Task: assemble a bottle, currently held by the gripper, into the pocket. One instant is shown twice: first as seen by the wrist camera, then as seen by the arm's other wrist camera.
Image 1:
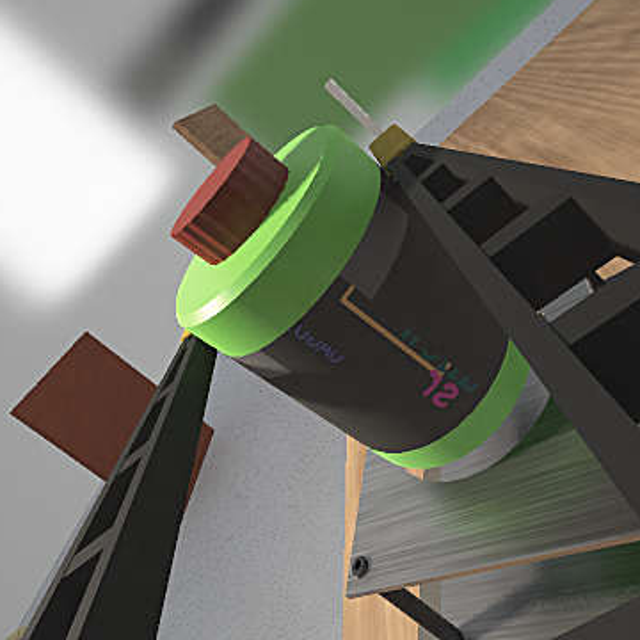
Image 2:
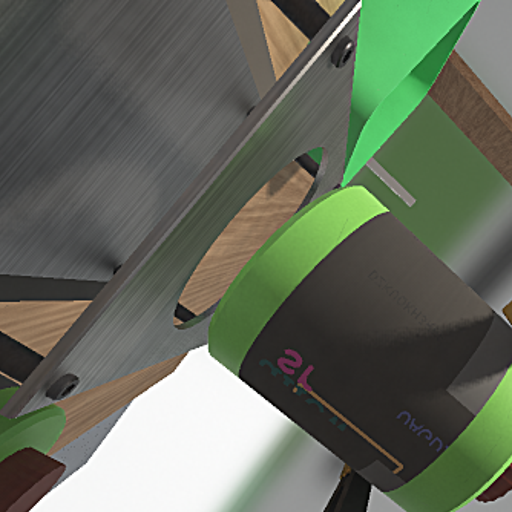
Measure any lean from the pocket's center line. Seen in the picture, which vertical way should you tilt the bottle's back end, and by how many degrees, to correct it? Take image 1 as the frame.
Up, 2.9°

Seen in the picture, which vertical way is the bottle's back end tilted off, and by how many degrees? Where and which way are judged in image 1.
Down, 2.9°

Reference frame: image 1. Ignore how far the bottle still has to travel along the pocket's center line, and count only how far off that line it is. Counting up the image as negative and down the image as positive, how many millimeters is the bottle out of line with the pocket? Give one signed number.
+1.1 mm

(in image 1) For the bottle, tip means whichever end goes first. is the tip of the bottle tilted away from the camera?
yes

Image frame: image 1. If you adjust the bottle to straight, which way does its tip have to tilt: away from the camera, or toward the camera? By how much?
Toward the camera, 8.6 degrees

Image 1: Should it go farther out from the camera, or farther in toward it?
Farther out from the camera, 2.7 mm.

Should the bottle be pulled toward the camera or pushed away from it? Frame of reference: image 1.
pushed
